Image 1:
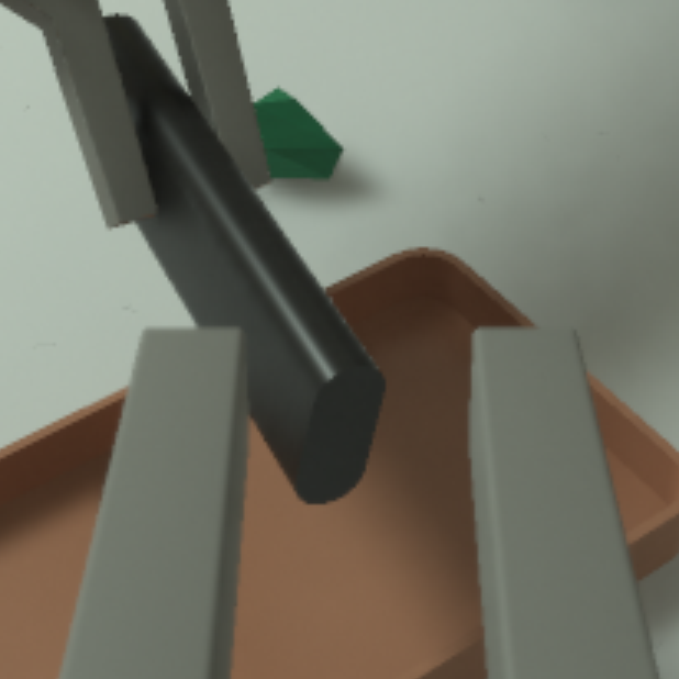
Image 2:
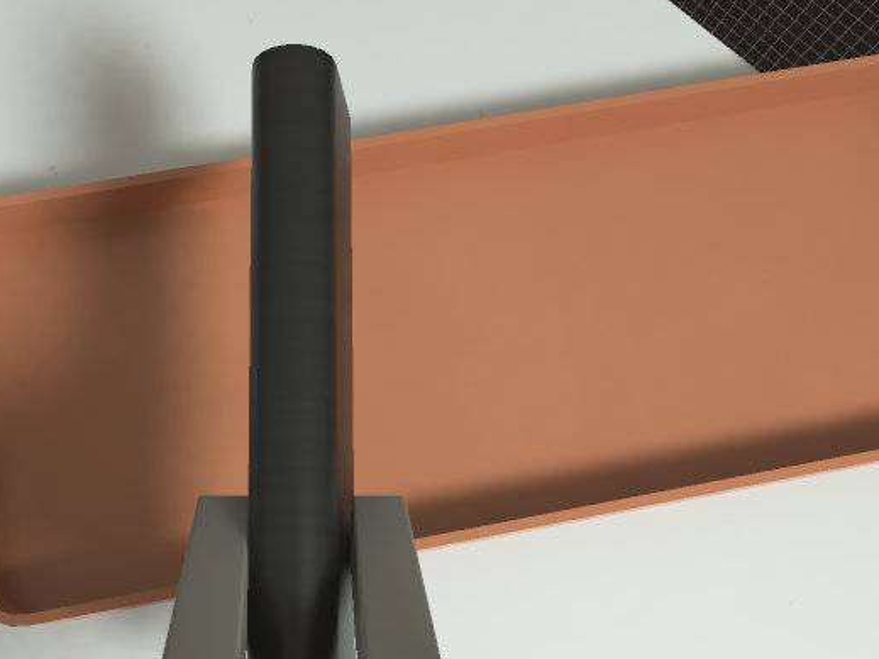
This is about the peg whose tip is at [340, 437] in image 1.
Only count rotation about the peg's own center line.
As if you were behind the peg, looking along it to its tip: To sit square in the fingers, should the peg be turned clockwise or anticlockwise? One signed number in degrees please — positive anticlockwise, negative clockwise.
-10

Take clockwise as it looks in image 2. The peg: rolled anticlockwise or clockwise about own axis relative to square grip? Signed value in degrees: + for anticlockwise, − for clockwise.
10

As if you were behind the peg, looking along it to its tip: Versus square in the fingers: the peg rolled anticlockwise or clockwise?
Anticlockwise
